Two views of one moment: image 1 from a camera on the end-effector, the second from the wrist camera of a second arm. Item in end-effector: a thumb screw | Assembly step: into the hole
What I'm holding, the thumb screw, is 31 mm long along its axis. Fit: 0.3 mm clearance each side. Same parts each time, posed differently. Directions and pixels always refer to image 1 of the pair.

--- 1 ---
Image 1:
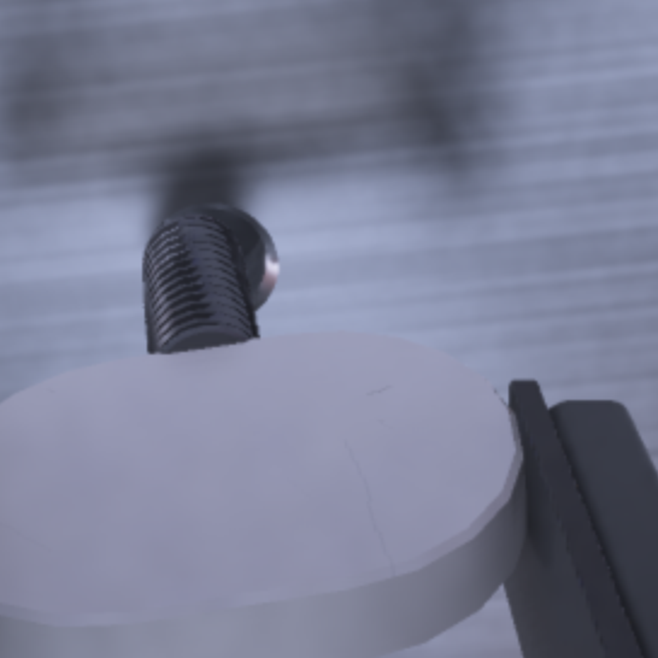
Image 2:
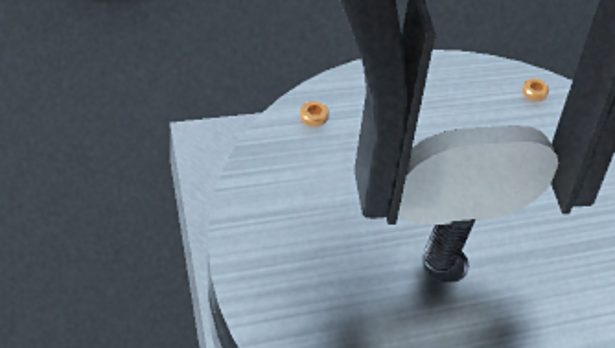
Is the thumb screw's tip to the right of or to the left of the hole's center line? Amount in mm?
left, 1.1 mm
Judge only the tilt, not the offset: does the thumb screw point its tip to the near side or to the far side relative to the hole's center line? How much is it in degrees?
0°
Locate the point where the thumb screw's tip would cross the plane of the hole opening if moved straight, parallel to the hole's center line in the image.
(192,256)
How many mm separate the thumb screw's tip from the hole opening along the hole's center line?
0.4 mm

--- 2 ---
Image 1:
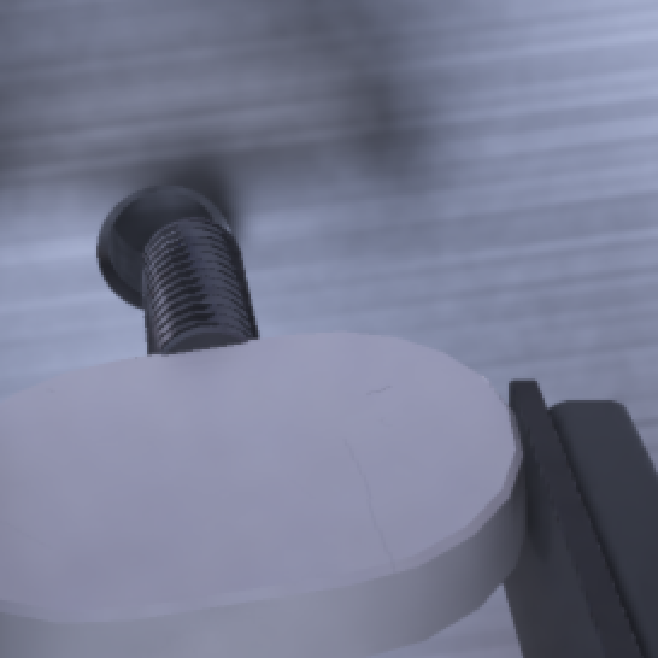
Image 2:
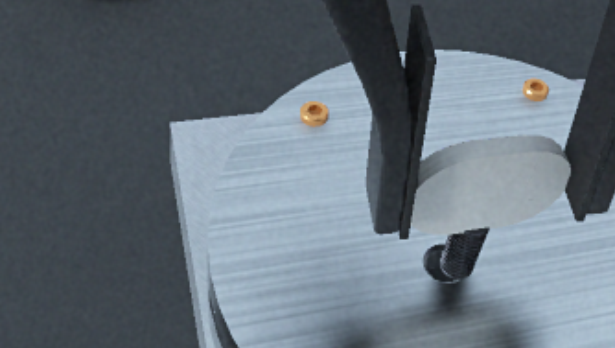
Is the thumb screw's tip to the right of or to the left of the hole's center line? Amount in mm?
right, 1.5 mm
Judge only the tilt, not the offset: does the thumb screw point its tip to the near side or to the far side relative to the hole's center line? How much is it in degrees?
near side, 2°
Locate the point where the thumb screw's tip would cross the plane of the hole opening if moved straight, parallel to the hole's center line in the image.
(191,260)
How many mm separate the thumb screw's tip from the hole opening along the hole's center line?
0.3 mm
